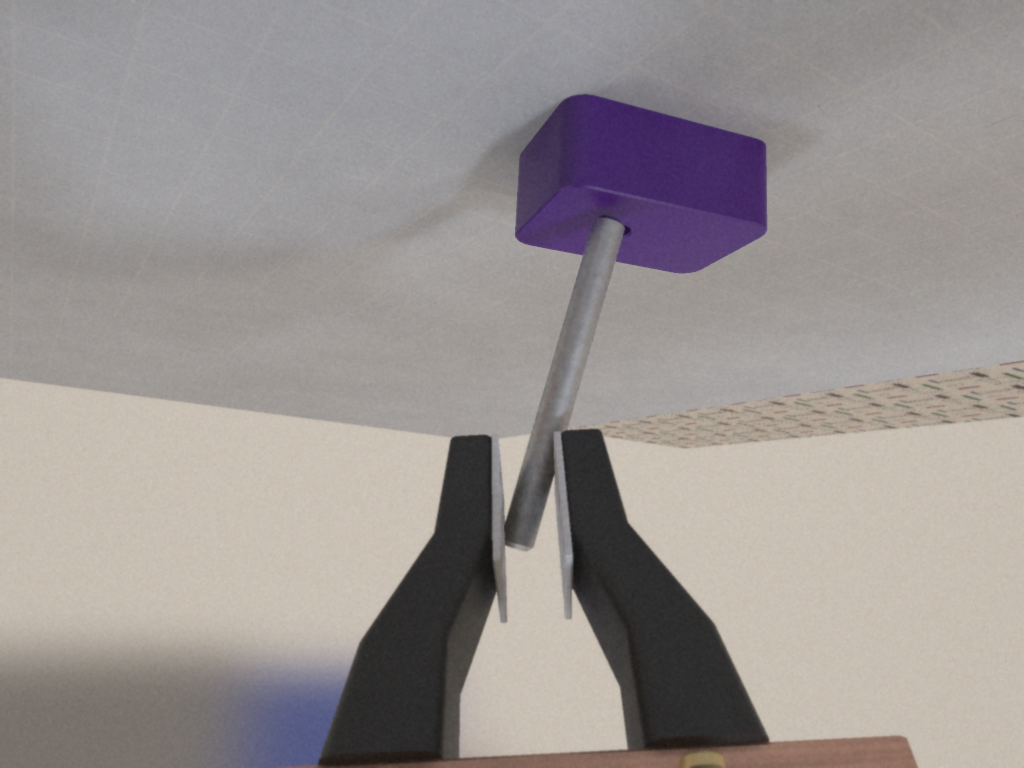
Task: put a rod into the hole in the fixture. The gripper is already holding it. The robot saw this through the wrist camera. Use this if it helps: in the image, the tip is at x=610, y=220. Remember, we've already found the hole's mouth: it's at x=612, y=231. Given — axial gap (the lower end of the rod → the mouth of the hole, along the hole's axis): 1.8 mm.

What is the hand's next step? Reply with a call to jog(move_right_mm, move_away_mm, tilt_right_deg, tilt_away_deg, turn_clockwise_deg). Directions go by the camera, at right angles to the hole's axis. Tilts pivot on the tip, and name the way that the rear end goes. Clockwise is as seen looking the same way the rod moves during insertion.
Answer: jog(0.4, 9.9, 14, -2, 0)

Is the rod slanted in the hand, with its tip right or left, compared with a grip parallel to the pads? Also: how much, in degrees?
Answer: Right, 19°

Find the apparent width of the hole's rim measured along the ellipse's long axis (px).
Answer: 37 px

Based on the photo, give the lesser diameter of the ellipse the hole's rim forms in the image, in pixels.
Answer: 14 px

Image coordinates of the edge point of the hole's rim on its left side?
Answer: x=593, y=231

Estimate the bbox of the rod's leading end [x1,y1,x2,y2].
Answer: [599, 215, 620, 224]

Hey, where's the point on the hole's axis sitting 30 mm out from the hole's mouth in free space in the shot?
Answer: x=607, y=379

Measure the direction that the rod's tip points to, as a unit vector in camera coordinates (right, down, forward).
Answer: [0.28, -0.95, 0.13]

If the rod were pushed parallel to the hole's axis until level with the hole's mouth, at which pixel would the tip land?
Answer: x=610, y=210

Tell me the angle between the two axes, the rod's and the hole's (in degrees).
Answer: 14°
